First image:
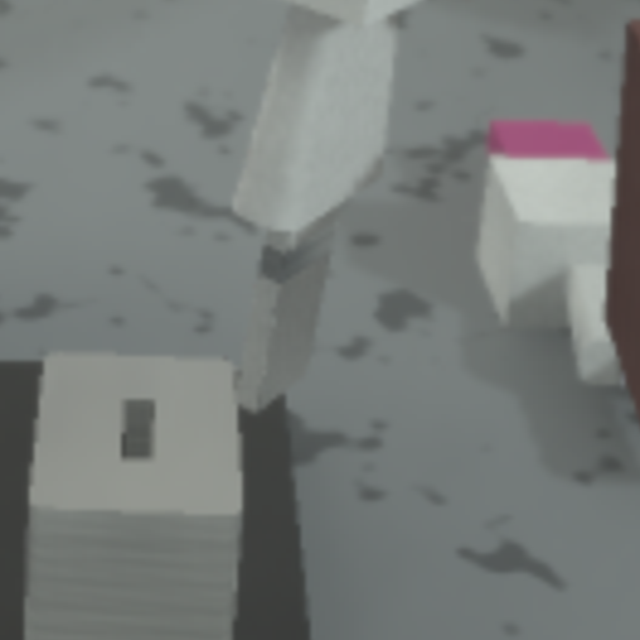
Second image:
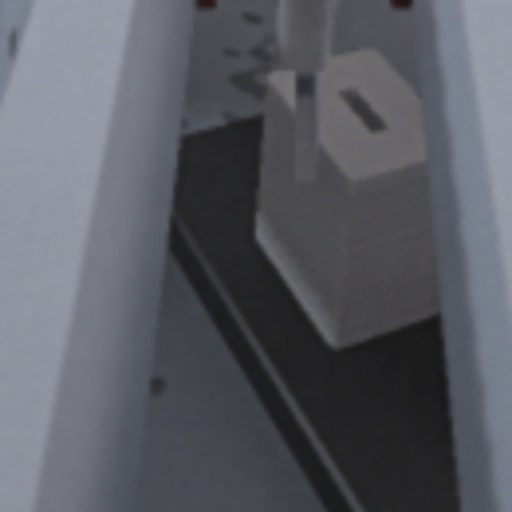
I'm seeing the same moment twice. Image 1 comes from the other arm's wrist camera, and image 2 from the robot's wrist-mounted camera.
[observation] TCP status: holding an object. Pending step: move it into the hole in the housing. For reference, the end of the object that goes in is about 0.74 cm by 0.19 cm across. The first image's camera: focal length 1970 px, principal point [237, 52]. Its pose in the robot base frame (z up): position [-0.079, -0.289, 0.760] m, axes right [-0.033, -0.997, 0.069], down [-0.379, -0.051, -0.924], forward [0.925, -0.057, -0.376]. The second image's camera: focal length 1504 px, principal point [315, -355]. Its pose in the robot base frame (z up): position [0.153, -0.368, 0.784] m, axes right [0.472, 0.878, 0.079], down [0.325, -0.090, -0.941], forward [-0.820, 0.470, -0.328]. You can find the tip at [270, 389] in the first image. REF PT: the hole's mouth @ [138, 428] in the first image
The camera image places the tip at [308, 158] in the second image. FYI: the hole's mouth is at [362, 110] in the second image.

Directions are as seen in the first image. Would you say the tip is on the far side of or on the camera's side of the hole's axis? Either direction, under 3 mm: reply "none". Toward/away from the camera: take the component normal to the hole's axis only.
far side
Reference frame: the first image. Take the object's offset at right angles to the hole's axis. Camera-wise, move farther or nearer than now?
Nearer
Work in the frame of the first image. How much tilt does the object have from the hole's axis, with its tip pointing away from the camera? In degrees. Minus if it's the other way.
0
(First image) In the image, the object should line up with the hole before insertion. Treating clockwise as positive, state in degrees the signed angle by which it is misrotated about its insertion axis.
+34°
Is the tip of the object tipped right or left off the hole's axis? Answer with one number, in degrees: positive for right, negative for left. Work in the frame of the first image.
-5
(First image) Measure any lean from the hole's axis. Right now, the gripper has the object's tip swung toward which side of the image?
Left
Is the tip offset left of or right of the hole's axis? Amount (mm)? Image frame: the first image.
right, 9 mm
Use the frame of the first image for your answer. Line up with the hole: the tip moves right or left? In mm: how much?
left, 9 mm
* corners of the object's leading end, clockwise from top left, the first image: [233, 403], [285, 365], [307, 375], [255, 414]
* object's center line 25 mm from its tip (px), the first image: [331, 76]
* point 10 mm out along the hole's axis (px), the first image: [145, 303]
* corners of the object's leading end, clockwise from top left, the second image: [303, 134], [321, 135], [314, 184], [295, 183]
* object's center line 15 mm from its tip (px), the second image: [308, 36]
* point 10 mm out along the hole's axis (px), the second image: [371, 31]
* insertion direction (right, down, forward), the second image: [-0.08, 0.94, 0.33]
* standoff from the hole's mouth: 0 mm
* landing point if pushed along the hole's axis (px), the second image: [308, 161]
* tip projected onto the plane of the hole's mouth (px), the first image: [270, 393]
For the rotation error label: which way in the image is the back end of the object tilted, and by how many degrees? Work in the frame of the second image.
Left, 4°
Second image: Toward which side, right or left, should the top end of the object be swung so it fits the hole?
right
